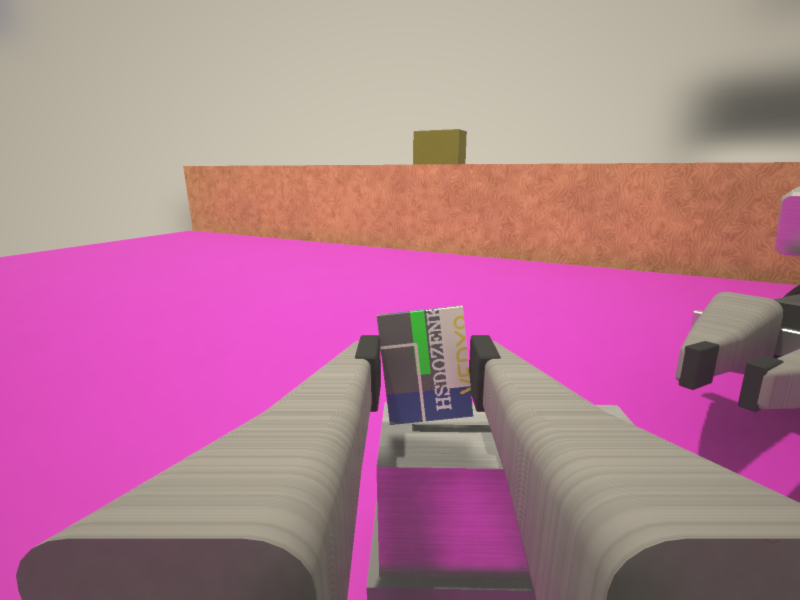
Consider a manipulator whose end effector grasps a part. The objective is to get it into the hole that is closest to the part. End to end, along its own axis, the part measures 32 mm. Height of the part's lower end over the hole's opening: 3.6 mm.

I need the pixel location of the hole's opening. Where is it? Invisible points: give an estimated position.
[455, 428]
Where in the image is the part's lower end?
[431, 419]
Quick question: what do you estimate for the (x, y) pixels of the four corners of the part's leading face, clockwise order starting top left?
[390, 422], [472, 414], [473, 416], [389, 425]
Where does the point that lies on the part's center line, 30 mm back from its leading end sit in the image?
[420, 317]
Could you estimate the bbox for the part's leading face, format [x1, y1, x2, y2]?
[389, 414, 473, 425]
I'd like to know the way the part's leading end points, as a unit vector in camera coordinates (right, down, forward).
[0.11, 0.99, 0.11]
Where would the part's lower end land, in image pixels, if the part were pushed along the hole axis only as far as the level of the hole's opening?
[431, 430]
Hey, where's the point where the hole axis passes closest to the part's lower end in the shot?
[456, 417]
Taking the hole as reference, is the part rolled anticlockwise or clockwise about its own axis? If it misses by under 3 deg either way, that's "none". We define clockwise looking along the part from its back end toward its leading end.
none
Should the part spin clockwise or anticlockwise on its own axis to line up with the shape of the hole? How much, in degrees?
Clockwise, 1 deg
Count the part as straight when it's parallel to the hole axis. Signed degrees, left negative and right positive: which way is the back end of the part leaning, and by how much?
-7°
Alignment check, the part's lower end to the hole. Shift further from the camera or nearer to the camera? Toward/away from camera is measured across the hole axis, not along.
Further
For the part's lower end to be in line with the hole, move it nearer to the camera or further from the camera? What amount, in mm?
Further, 1.8 mm
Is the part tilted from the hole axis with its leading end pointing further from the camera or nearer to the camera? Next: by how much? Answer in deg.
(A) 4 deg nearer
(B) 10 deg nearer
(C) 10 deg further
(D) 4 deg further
B
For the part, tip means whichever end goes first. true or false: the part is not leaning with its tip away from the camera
true
